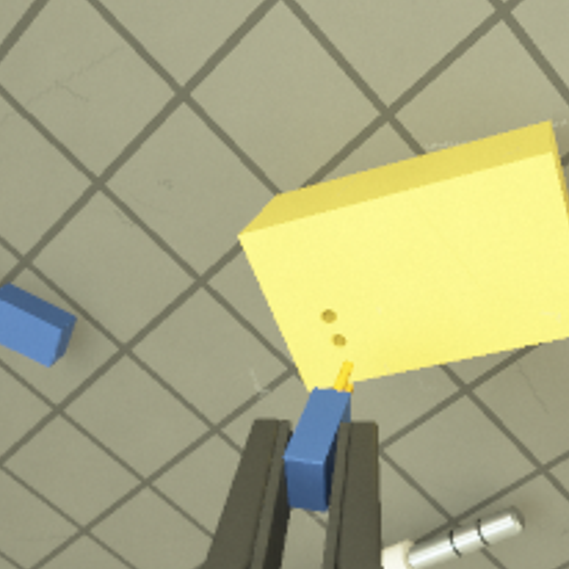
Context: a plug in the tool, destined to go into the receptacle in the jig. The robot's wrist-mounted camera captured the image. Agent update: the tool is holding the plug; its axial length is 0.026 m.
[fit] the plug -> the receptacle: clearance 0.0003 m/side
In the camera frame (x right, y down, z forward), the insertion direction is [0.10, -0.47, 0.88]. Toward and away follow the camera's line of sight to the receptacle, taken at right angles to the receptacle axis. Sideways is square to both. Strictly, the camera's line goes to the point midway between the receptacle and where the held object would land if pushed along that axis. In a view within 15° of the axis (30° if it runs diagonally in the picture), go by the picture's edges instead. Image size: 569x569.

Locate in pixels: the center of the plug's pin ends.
(348,376)
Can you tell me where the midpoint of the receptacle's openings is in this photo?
(333,329)
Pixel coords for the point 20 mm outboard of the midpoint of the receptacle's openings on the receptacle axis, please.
(303,390)
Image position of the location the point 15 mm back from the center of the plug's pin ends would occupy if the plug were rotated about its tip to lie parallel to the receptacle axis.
(327,426)
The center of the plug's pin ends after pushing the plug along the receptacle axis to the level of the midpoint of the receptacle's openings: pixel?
(355,358)
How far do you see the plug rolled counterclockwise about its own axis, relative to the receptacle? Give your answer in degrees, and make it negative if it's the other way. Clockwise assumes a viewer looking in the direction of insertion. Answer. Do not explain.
-22
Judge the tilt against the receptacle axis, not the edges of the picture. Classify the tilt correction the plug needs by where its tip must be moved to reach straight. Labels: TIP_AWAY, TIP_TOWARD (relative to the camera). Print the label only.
TIP_AWAY
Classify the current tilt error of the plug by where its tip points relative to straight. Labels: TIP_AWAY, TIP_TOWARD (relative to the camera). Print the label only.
TIP_TOWARD
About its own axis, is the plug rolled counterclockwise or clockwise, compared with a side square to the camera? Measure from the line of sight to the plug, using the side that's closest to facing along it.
Counterclockwise
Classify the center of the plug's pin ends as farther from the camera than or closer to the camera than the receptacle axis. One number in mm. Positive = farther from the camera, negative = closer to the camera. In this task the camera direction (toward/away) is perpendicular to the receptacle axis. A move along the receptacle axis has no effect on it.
4
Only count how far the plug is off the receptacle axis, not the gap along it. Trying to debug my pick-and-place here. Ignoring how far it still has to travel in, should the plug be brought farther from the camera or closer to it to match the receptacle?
Closer
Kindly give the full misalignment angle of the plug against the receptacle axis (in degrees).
8
